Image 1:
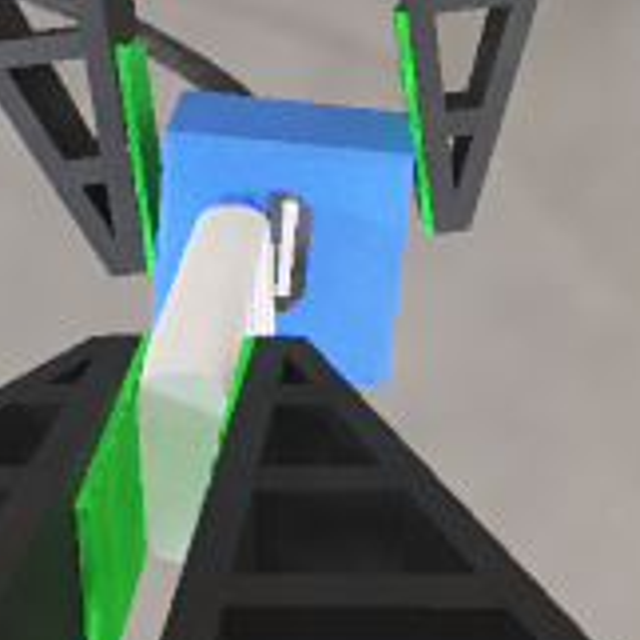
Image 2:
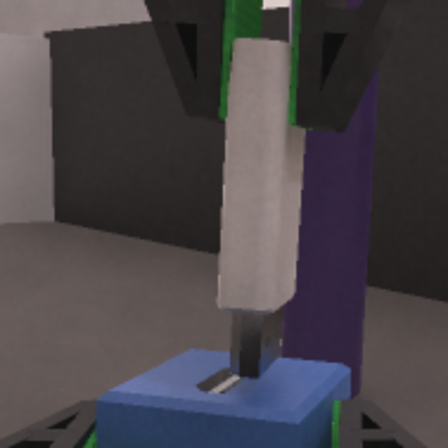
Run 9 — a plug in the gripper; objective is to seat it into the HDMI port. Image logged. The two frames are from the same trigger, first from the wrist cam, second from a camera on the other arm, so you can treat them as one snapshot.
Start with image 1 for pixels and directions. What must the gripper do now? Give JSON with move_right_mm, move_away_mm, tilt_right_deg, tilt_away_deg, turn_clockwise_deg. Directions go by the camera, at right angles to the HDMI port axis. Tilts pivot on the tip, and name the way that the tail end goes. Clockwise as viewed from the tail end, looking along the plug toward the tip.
{"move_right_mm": 4.3, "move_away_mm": 0.2, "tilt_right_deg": 2, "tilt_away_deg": -1, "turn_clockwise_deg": 7}
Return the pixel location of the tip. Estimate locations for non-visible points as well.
(246, 253)
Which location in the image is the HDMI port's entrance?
(286, 252)
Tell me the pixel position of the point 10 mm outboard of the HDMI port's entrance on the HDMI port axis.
(280, 291)
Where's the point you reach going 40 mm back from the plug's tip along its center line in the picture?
(190, 452)
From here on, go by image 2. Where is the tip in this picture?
(254, 366)
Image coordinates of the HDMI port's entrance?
(226, 378)
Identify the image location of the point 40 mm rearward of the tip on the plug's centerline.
(272, 68)
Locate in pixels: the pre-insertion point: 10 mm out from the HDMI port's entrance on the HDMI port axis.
(227, 308)
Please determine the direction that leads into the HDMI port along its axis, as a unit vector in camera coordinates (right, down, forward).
[-0.05, 0.99, 0.16]
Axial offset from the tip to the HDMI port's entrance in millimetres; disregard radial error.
2 mm
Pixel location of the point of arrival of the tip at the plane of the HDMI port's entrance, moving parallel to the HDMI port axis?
(253, 382)
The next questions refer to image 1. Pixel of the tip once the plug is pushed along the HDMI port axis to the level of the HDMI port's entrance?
(248, 244)
